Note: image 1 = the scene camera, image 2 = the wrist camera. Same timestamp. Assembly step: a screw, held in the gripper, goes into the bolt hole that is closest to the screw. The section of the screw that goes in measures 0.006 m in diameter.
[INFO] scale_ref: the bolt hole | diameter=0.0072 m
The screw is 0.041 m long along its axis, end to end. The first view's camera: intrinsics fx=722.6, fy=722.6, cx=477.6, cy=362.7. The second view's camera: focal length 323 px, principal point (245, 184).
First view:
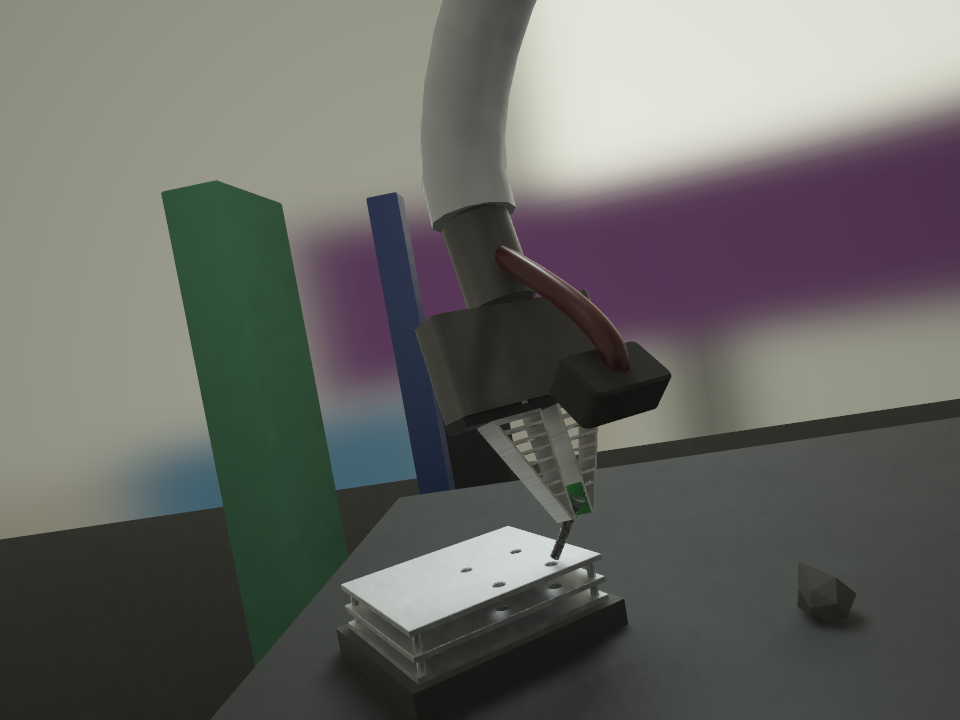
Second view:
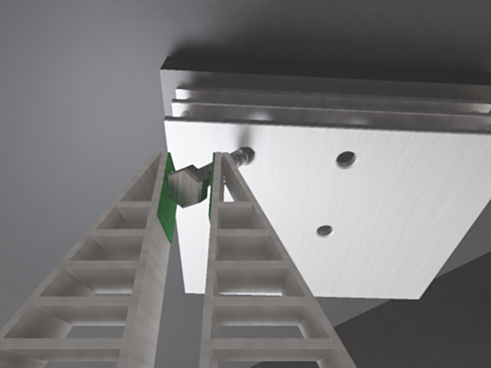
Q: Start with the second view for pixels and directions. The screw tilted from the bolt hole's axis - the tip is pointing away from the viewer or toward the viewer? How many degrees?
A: away, 23°
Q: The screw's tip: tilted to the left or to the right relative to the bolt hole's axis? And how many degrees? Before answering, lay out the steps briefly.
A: Tip at (240, 157)
30 mm back along its center line: (202, 178)
If it were straight, that would be at (238, 218)
The difference has a component of 35.9 px to the left
At about 3.64 px/mm, that's 35.9 / 3.64 = 9.9 mm
Its back end leans asin(9.9 / 30) = 19° that way, so its tip points to the right
Answer: right, 19°
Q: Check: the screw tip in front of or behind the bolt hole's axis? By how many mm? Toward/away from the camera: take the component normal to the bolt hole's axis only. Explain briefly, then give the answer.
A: The second view: tip at (240, 157), bolt hole at (245, 156)
The first view: tip at (554, 557), bolt hole at (551, 563)
Let g be the gap along the axis, d the offset away from the second view's camera, and s the offset to the right in the second view
s ≈ -1.9 mm
In the second view it looks 0.5 mm out along the axis: 0.57 g + 0.82 d + 0.01 s = 0.5
In the first view it looks 3.2 mm out along the axis: 0.94 g + 0.28 d - 0.19 s = 3.2
Solving: g = 3.6 mm, d = -1.8 mm
Answer: in front, 1.8 mm
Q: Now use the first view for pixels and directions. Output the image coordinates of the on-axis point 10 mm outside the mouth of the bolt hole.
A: (548, 547)
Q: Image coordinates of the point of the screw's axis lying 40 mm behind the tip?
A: (577, 498)
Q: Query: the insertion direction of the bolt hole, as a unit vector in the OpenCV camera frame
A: [0.17, 0.98, 0.06]
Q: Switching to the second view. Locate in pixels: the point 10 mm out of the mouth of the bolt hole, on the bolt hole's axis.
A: (245, 172)
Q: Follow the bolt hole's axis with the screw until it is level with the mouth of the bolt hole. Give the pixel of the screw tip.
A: (240, 151)
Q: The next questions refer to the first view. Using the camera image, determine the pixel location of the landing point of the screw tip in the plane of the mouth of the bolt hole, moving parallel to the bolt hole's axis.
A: (555, 563)
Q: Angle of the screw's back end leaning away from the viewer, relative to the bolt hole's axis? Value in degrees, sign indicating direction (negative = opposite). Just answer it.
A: -8
